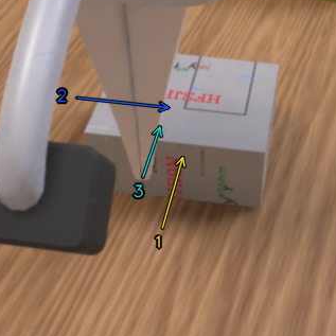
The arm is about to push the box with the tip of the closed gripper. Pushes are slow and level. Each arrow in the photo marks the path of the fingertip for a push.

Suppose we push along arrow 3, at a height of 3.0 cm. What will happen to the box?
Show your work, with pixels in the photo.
The push goes from (142, 177) to (159, 127).
In the photo, it goes mostly up.
The center of mass is at (188, 124). Projected to the push's height, it's at (188, 112).
The push's line passes left of the center of mass.
Pushing up, left of the center of mass, turns it clockwise.
Answer: It slides, and turns clockwise by about 5° (seen from above).
